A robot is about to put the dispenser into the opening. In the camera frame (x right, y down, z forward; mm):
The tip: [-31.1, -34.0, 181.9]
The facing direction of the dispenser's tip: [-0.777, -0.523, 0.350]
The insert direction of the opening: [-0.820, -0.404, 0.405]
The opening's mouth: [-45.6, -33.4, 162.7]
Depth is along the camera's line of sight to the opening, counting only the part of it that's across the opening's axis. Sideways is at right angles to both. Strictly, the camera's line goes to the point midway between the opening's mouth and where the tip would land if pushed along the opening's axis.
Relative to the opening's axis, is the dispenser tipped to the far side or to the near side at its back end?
far side
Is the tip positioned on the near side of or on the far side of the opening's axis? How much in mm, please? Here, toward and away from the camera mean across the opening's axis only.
far side, 23 mm
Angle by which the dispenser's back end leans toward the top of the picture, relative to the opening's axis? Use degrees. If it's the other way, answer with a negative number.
-7
